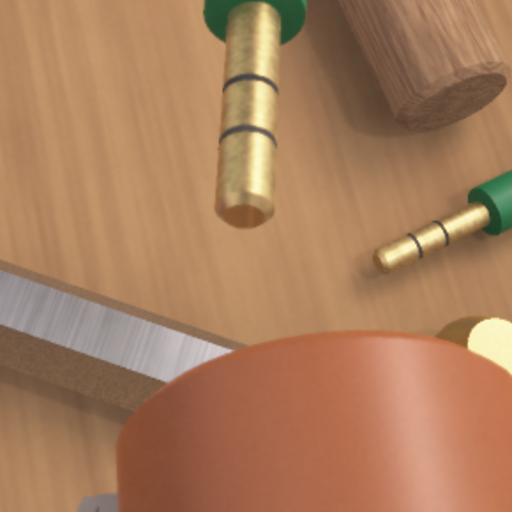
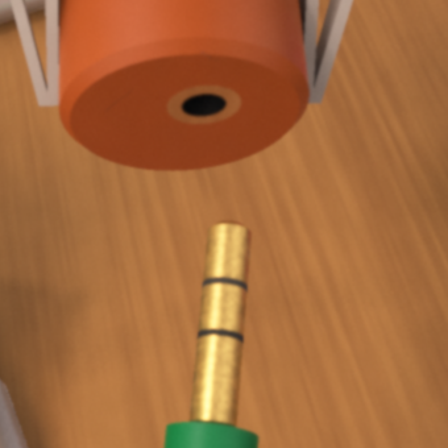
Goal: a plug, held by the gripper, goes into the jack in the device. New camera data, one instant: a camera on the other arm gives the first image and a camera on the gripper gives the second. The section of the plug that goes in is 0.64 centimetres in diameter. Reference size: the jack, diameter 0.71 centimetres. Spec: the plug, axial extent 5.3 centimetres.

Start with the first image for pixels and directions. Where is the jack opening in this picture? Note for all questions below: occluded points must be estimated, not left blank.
(292, 406)
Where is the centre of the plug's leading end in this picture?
(244, 216)
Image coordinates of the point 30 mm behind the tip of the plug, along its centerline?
(254, 14)
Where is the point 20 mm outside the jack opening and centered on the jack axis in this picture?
(266, 233)
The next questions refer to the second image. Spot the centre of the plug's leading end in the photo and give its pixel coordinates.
(230, 226)
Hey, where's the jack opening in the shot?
(203, 105)
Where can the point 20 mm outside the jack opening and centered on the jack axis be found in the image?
(212, 223)
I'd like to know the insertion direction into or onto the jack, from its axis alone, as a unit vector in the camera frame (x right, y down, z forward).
[-0.02, -0.93, 0.37]
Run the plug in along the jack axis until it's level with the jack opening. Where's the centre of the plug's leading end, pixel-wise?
(220, 100)
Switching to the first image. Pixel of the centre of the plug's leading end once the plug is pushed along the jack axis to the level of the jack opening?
(268, 400)
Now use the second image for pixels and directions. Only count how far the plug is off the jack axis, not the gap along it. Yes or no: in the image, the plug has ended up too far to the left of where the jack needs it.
No
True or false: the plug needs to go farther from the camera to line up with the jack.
True
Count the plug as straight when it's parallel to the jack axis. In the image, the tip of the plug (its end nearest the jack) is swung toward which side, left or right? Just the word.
right
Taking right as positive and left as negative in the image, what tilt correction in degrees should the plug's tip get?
-9°
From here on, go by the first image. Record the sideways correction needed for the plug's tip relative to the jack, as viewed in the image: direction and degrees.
Right, 9°
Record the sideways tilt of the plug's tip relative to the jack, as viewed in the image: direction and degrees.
Left, 9°
